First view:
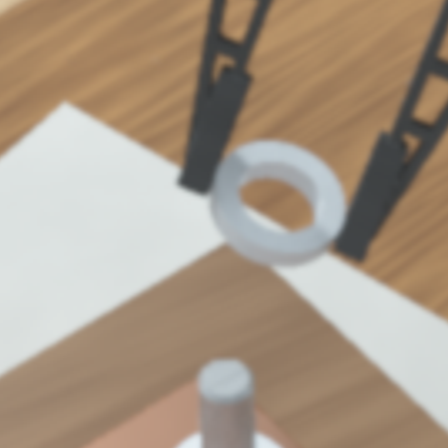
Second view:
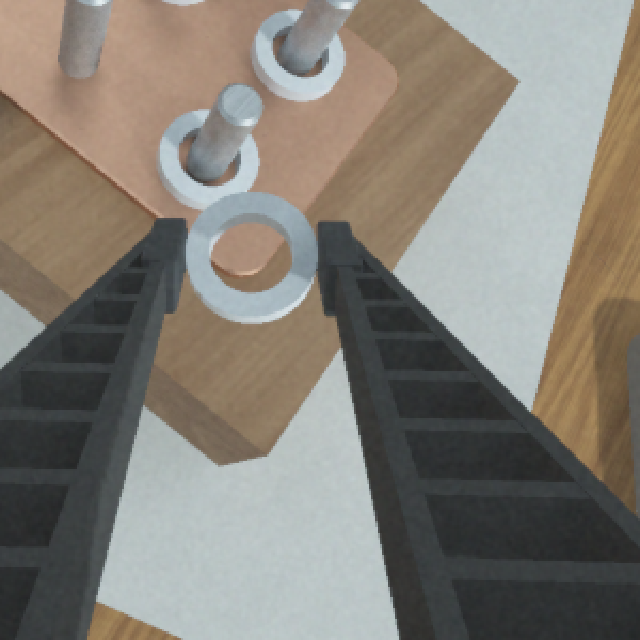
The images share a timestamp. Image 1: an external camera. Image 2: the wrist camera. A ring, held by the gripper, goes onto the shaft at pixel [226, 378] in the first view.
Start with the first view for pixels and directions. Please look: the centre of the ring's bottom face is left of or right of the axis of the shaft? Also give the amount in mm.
right, 9.8 mm
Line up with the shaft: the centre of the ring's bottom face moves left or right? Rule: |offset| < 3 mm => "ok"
left
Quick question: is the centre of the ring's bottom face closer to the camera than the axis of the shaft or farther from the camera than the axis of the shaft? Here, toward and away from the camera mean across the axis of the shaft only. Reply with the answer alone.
farther
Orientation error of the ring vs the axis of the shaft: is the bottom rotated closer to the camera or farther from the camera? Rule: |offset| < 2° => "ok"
farther
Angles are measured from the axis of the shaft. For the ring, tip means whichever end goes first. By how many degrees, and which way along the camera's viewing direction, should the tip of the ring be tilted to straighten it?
7° toward the camera
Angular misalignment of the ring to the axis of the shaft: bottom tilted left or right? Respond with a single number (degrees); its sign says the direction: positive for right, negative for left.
-14
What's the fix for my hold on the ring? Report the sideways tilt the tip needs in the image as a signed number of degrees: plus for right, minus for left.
14°
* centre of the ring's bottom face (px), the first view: (273, 212)
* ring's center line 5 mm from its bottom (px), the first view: (279, 198)
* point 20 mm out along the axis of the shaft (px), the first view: (225, 310)
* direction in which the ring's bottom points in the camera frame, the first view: [-0.29, 0.45, 0.85]
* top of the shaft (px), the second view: (241, 102)
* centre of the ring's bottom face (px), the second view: (251, 261)
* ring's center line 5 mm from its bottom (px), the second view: (251, 253)
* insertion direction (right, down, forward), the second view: [-0.26, 0.33, 0.91]
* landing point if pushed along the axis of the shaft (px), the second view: (244, 268)
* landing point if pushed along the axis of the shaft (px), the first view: (273, 231)
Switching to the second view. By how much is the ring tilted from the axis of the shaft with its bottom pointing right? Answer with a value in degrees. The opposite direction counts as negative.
+15
